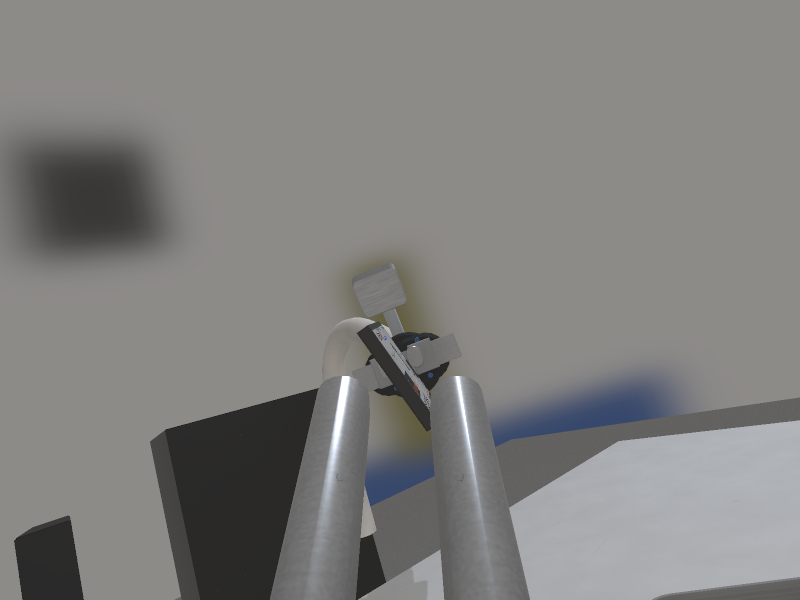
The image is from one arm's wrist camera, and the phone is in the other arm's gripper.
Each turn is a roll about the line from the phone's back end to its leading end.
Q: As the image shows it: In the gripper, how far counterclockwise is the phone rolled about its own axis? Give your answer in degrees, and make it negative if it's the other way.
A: 15

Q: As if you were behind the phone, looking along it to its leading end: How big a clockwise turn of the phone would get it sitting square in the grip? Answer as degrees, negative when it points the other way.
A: -15
